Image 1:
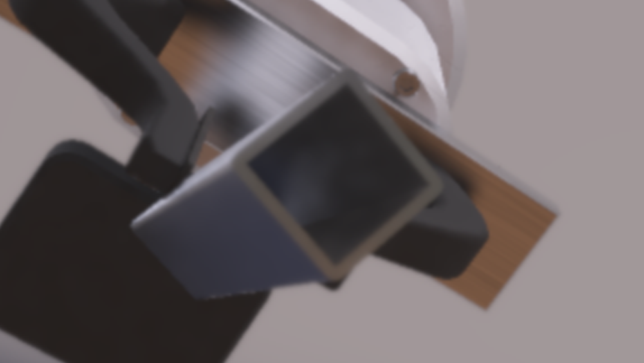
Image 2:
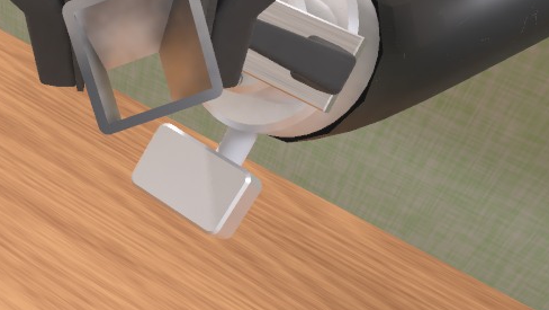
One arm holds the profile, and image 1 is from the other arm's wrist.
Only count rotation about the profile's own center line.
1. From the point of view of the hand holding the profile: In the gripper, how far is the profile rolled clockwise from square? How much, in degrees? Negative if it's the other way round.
-19

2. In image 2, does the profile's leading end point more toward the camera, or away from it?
away
